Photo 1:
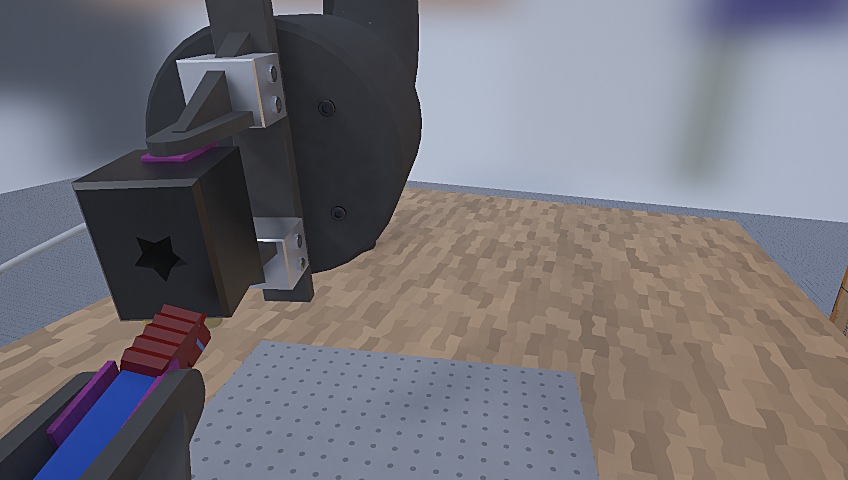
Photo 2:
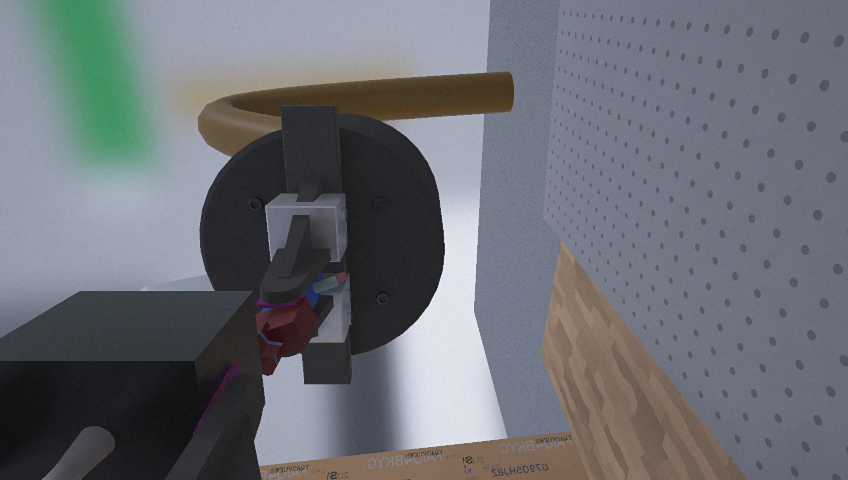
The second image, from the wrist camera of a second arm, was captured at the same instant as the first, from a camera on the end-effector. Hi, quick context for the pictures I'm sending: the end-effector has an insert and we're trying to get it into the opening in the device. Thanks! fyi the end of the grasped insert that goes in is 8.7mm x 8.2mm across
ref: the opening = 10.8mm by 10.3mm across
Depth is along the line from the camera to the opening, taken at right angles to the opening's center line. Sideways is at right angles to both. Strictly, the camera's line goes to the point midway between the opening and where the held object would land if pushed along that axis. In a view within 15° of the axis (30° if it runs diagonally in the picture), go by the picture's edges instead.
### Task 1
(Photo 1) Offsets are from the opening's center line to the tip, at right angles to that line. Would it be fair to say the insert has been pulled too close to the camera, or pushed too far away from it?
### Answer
pushed
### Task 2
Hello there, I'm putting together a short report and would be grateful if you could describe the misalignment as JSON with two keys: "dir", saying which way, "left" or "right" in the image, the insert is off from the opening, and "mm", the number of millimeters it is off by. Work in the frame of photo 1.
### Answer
{"dir": "right", "mm": 13}
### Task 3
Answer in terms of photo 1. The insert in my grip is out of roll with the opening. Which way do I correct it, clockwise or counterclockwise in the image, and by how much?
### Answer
Counterclockwise, by 21°.
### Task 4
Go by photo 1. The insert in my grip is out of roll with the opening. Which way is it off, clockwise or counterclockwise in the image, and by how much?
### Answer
Clockwise, by 21°.
